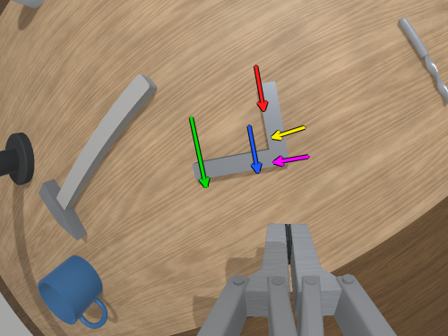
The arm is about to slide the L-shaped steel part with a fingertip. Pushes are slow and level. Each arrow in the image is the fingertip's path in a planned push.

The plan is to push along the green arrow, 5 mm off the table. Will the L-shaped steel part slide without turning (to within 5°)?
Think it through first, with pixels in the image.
The push goes from [191, 118] to [205, 186].
In the image, it goes mostly down.
The center of mass is at [252, 143].
The push's line passes left of the center of mass.
Pushing down, left of the center of mass, turns it counterclockwise.
Answer: No.
